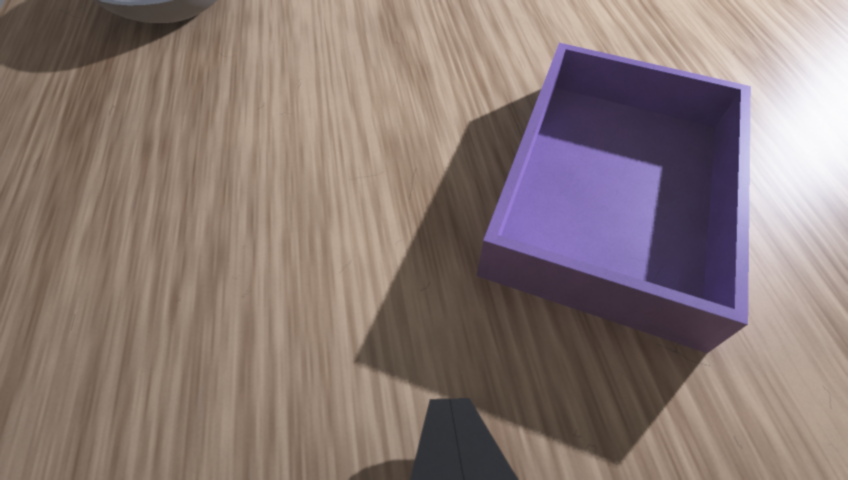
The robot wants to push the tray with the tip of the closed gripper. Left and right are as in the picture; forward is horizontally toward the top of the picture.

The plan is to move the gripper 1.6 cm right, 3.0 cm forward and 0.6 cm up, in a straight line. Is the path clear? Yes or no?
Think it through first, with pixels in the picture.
Path of the gripper's tip: (449, 407) to (494, 310)
Height above the table: 1.0 cm to 1.6 cm
Nothing is in the way.
Answer: Yes

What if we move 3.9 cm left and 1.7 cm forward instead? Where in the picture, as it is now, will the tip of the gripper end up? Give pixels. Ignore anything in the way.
(328, 355)
